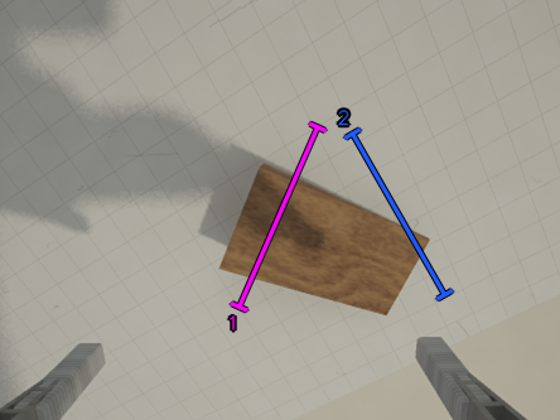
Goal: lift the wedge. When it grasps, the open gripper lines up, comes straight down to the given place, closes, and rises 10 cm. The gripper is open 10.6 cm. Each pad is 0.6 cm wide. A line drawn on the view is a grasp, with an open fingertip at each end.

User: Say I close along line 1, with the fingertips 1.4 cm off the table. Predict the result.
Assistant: It's held firmly, and lifts cleanly.
